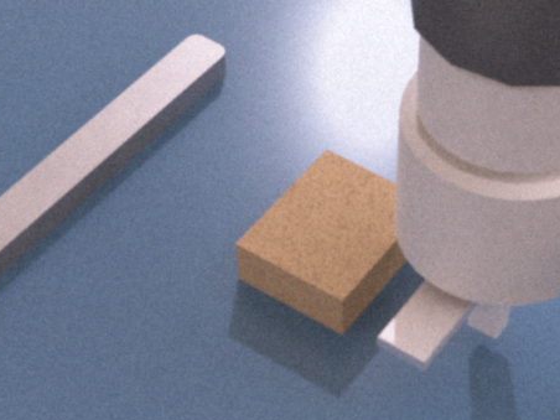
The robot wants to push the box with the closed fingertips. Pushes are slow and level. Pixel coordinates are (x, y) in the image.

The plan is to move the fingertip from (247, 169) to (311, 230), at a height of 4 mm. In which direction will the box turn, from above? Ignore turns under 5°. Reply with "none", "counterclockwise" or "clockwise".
none
